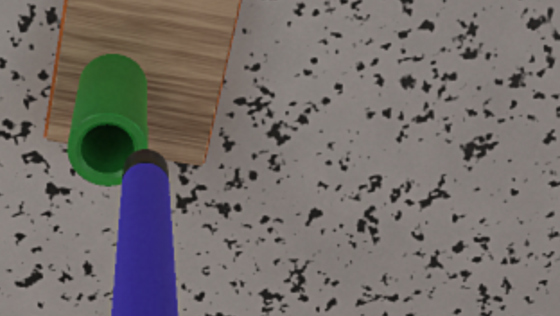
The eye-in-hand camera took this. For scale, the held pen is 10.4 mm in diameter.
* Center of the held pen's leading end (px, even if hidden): (145, 169)
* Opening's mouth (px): (107, 150)
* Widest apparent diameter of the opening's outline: 54 px
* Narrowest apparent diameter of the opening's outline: 49 px
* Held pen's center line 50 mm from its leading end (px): (145, 254)
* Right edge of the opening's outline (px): (134, 152)
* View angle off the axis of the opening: 23.9°
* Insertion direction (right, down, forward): [0.00, -0.40, 0.92]
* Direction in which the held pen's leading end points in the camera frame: [0.00, -0.28, 0.96]
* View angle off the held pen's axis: 17.7°
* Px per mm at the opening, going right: 3.9
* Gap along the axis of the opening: 27 mm
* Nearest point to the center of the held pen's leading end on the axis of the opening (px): (103, 197)
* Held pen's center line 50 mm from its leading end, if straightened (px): (145, 286)
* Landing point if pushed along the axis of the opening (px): (145, 124)

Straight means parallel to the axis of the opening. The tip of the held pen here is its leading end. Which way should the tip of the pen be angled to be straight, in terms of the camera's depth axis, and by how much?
Toward the camera, 7.3°

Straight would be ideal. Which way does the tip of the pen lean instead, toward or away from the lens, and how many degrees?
Away from the lens, 7.3°

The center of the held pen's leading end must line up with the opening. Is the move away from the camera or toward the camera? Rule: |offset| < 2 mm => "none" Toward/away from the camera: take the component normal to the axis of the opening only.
Away

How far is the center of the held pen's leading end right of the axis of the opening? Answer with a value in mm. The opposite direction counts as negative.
9

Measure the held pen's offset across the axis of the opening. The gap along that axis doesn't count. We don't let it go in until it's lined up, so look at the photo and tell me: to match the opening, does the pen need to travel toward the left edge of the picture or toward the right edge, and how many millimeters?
Toward the left edge, 9 mm
